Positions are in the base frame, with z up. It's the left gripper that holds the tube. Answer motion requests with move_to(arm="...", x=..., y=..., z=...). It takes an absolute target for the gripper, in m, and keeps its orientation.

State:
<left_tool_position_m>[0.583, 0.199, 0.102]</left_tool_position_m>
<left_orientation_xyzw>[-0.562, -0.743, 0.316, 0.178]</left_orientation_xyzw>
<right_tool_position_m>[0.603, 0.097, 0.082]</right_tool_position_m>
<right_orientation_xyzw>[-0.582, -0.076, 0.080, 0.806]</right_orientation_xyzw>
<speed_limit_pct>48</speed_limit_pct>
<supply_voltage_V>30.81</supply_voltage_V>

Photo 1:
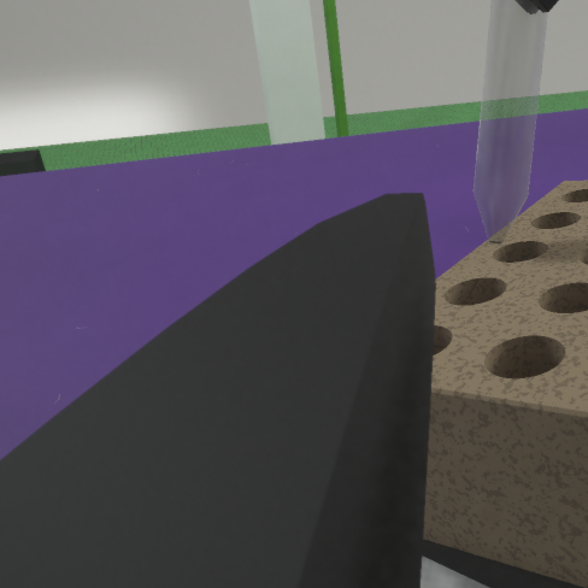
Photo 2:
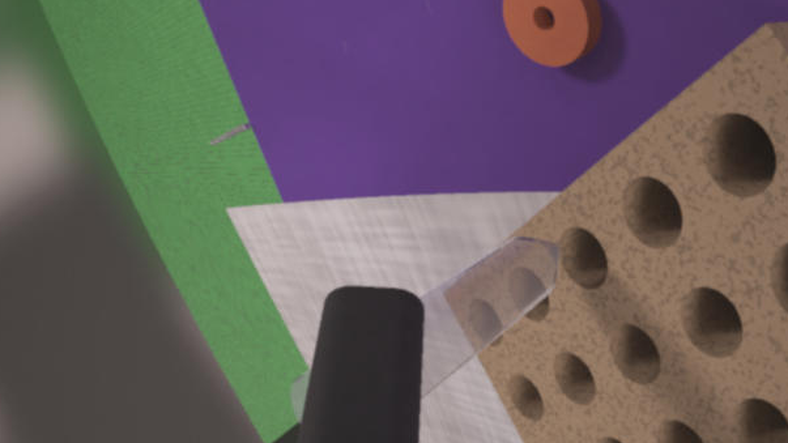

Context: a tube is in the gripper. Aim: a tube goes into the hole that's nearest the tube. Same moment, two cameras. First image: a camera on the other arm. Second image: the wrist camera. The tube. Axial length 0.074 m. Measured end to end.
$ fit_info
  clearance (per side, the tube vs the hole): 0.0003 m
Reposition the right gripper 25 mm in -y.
move_to(arm="right", x=0.603, y=0.072, z=0.082)
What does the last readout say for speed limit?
48%
